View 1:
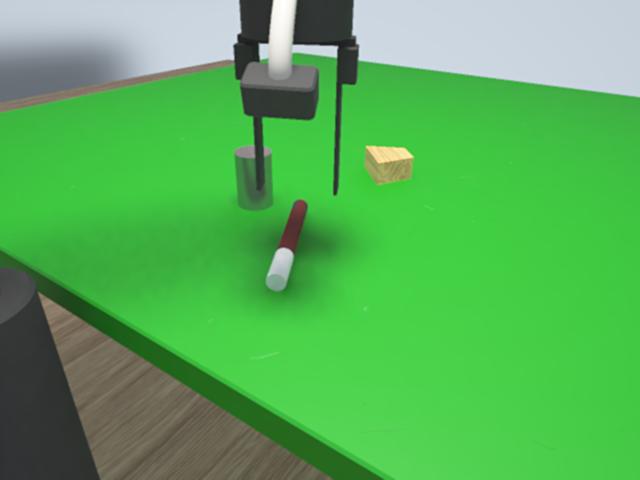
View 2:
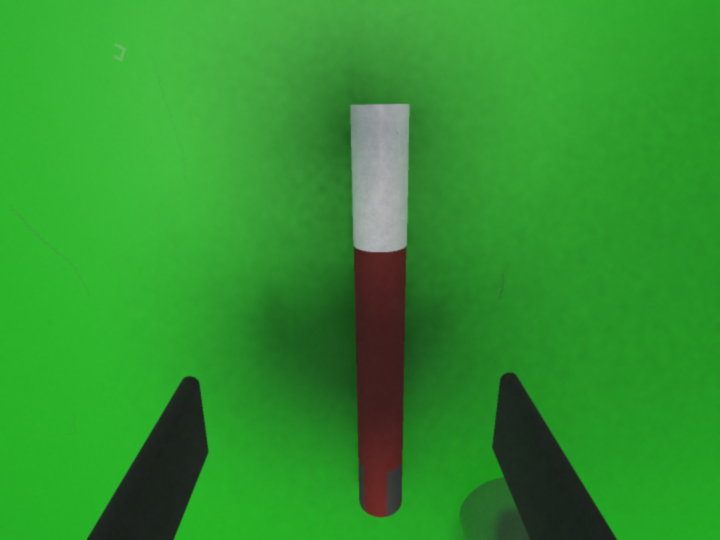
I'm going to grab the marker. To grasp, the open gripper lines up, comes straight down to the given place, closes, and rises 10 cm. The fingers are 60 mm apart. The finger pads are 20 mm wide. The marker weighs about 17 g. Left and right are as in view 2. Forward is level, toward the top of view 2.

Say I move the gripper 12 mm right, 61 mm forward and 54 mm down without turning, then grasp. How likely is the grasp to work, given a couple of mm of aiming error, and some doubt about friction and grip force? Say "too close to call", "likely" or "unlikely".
too close to call
